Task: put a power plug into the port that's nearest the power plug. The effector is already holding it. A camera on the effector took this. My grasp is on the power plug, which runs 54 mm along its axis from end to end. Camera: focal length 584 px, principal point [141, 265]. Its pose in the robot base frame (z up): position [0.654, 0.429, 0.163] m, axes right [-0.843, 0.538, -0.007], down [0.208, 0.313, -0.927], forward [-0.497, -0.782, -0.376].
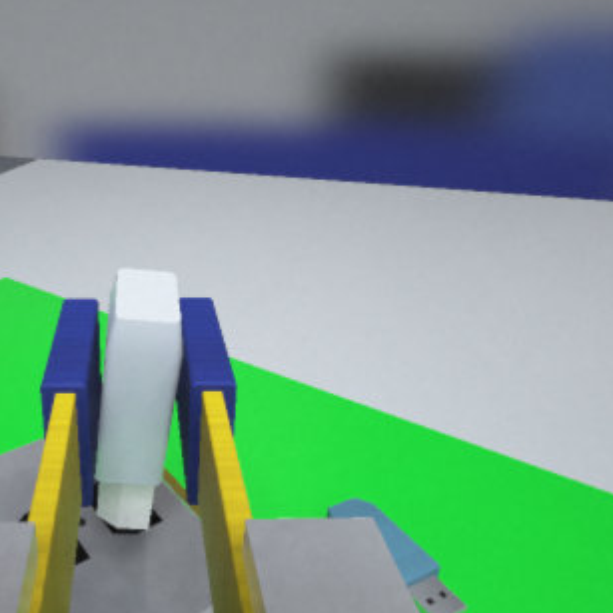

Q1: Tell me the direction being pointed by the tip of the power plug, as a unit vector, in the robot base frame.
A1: [0.03, -0.15, -0.99]
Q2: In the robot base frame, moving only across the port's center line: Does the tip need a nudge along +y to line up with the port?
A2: No
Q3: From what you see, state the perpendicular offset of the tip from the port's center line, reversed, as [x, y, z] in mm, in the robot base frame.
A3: [-1.0, -3.3, 0.0]
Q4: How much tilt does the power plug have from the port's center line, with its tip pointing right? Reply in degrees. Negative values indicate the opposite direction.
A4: -6
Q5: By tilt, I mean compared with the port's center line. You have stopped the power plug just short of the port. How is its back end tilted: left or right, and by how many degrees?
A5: Right, 6°
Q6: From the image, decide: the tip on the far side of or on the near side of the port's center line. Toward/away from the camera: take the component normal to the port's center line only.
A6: Near side
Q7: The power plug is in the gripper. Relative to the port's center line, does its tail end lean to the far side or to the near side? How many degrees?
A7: 7° to the near side
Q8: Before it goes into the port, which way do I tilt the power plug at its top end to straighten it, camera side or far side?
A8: Far side
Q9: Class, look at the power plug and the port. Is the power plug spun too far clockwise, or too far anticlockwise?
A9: clockwise
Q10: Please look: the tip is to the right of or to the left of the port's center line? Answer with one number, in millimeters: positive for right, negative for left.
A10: 1
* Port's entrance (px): [119, 504]
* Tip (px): [122, 493]
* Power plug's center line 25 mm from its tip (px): [133, 410]
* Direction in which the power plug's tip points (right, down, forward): [-0.10, 0.88, 0.47]
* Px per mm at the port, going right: 4.2
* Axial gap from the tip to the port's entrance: 7 mm
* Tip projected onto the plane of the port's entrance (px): [123, 515]
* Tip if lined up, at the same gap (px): [119, 482]
